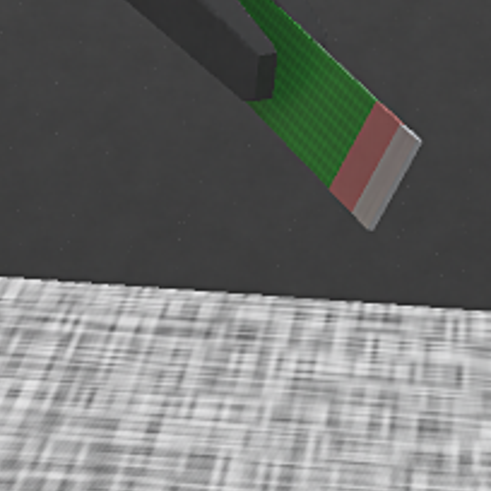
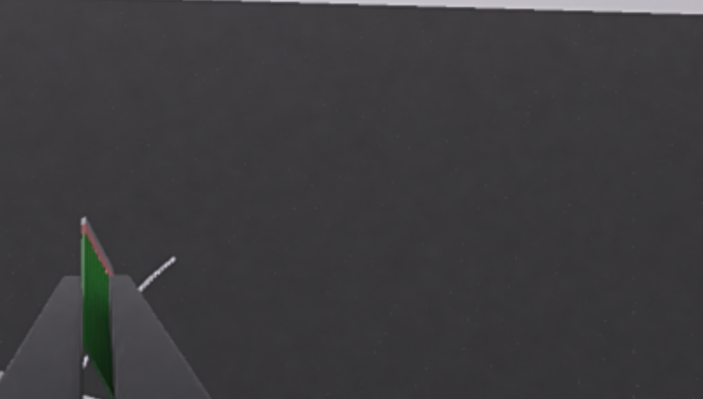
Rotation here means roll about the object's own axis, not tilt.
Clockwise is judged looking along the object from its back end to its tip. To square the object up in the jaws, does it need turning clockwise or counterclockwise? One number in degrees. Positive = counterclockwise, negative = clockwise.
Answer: -26

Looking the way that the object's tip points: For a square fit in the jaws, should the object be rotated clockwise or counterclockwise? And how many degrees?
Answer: 26° clockwise

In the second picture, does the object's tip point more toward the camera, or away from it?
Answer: Away
